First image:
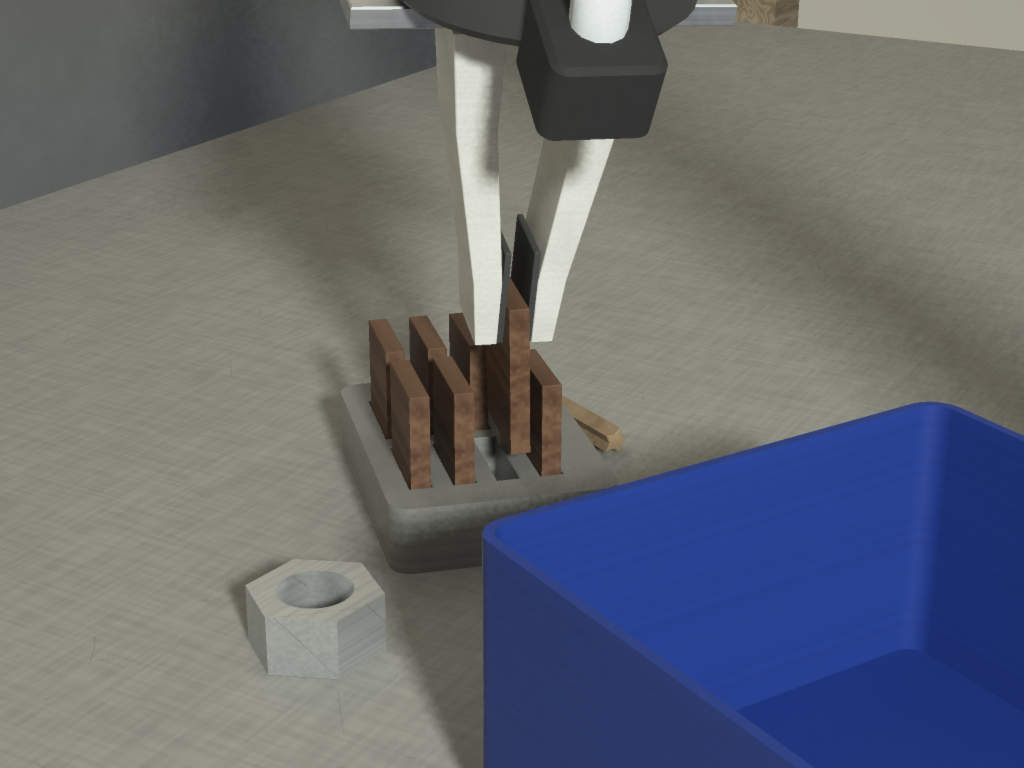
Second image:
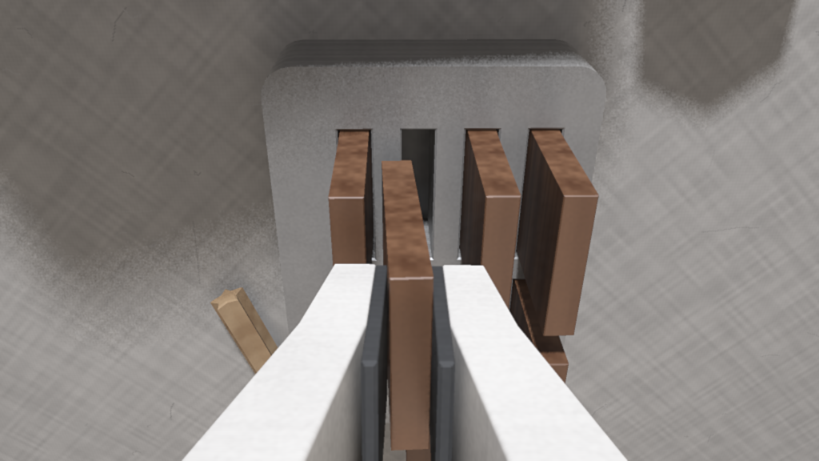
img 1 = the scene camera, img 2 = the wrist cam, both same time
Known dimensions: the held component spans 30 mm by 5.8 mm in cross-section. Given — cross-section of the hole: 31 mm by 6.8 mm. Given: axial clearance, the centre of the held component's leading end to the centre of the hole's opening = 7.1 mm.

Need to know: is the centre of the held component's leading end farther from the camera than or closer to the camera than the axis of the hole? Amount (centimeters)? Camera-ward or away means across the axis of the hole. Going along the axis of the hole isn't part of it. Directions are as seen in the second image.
farther, 0.32 cm
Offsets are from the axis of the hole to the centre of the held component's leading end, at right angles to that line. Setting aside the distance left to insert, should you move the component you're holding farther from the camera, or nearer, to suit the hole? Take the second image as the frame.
Nearer
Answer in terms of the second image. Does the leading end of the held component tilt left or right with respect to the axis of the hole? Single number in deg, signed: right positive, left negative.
-2
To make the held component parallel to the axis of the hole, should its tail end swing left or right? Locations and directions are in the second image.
left
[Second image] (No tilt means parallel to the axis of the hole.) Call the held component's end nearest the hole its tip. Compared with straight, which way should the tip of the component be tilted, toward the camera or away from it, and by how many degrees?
Toward the camera, 5°
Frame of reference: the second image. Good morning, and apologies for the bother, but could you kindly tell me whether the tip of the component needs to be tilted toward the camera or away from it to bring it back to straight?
Toward
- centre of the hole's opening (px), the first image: (496, 457)
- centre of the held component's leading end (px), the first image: (508, 430)
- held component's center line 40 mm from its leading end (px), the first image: (507, 309)
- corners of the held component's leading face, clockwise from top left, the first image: (487, 408), (505, 406), (530, 452), (510, 455)
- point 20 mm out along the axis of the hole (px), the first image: (496, 395)
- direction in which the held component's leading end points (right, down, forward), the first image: [0.01, 0.89, 0.46]
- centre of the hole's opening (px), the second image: (417, 198)
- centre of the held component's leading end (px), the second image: (396, 229)
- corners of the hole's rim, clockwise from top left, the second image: (401, 130), (435, 130), (431, 258), (401, 258)
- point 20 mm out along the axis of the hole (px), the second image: (421, 248)
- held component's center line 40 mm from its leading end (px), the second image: (408, 343)
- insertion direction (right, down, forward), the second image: [-0.03, -0.51, 0.86]
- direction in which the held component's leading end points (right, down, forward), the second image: [-0.06, -0.43, 0.90]
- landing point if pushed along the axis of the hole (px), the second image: (396, 212)
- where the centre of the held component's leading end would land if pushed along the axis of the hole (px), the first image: (508, 451)
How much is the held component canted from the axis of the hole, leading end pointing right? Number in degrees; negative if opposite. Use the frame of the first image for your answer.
1
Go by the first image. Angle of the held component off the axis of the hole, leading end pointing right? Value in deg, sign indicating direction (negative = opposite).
1
